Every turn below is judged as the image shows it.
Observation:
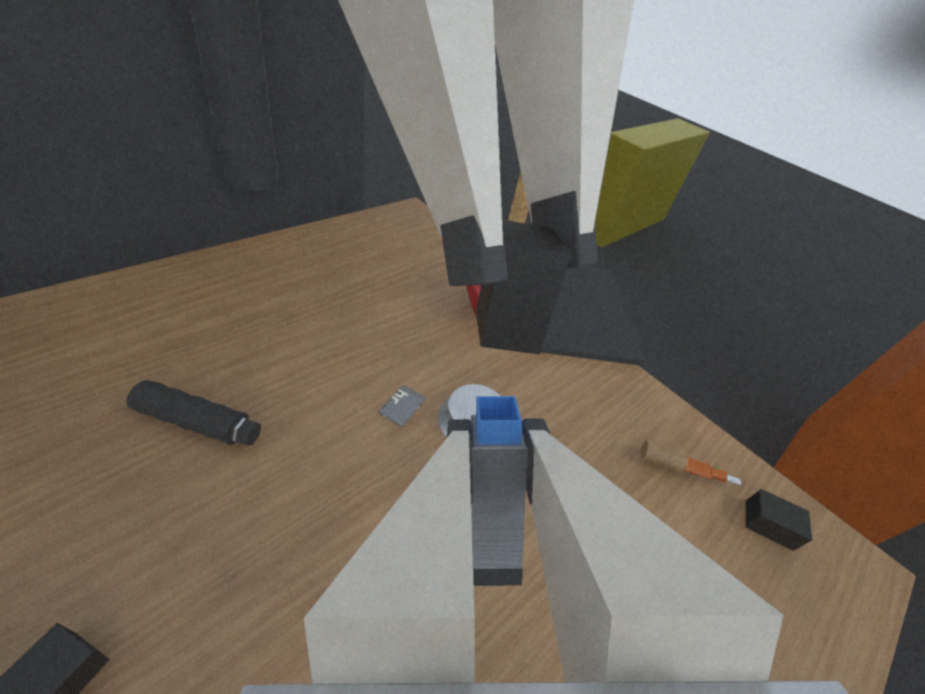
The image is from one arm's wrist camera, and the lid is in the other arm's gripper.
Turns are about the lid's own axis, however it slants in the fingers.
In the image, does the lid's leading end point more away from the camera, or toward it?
away

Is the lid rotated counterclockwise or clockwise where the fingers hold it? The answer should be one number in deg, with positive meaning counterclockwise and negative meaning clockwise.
-29.6
